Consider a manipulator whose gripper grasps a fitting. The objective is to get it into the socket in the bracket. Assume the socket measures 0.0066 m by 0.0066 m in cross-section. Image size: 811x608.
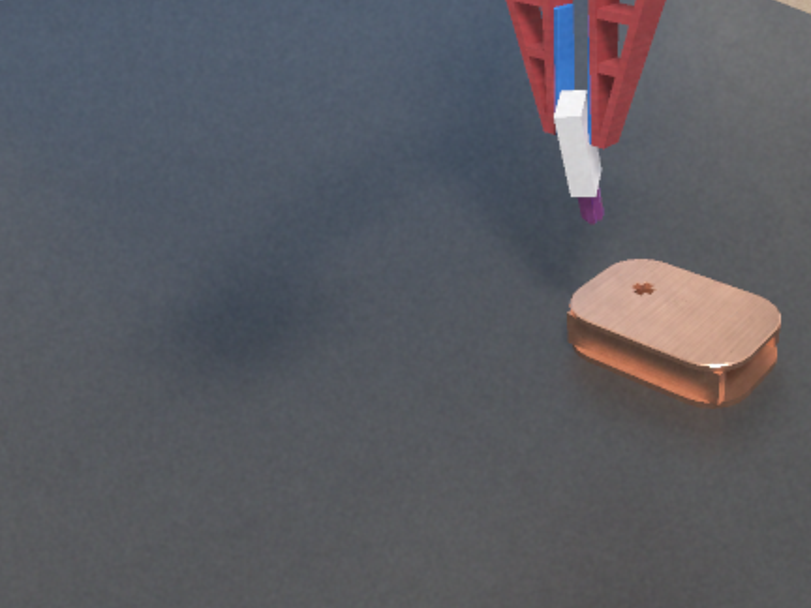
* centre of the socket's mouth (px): (643, 288)
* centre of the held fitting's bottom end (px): (593, 219)
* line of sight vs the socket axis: 57.9°
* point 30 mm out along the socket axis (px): (643, 194)
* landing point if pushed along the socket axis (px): (596, 296)
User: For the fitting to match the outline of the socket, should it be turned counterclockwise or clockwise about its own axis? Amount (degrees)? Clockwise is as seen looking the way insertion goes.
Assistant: Hard to tell from this view: probably between 49.0° clockwise and 8.0° clockwise. I'd look again from closer, or from another side.
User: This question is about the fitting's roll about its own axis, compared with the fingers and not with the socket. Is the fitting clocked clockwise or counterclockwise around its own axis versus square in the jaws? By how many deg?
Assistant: Can't tell exactly from this view: probably between 21.0° counterclockwise and 62.0° counterclockwise. A closer look or another angle would help.
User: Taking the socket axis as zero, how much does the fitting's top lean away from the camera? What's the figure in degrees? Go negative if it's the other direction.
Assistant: -11.7
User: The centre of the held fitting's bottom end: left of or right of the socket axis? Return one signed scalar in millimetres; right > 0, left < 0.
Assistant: -13.6
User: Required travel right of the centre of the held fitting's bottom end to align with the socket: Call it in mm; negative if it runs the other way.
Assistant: 13.6
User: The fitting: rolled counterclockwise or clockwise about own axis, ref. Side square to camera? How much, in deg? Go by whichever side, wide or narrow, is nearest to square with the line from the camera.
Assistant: Unclear from this view: probably between 42.0° clockwise and 1.0° clockwise. A closer look or another angle would help.
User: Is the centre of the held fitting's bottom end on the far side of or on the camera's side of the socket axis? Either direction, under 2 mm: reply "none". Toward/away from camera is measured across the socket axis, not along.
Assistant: camera's side
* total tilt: 13.6°
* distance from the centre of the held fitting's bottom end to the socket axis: 14.2 mm
